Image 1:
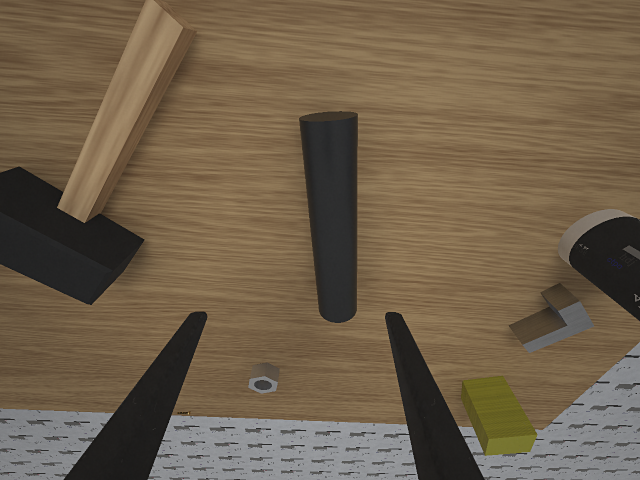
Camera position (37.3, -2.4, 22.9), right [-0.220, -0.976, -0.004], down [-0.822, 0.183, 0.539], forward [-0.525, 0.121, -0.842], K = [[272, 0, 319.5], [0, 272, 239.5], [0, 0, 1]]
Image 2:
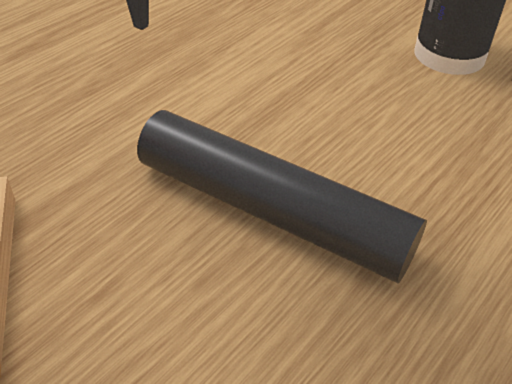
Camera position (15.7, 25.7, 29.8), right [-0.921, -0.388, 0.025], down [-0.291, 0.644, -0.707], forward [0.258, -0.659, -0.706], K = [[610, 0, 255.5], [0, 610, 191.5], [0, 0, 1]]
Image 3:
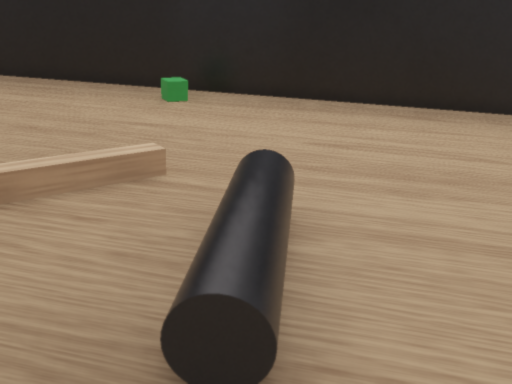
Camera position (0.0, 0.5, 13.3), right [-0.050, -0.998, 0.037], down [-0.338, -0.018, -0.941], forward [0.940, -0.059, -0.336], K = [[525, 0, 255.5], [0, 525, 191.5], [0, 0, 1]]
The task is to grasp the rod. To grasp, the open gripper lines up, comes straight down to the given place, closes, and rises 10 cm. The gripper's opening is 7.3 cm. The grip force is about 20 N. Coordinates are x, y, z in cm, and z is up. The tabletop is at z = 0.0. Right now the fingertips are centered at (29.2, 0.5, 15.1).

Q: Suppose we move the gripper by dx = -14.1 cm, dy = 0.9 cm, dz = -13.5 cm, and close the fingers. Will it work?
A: No.

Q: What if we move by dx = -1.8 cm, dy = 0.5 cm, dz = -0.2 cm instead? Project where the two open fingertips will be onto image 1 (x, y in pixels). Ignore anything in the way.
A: (215, 339) and (376, 340)

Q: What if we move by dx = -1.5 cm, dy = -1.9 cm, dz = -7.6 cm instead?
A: (284, 238) and (394, 238)

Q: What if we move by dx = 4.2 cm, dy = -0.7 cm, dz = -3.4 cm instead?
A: (207, 184) and (377, 185)

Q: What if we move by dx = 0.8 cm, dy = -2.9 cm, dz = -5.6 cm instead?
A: (285, 219) and (417, 219)
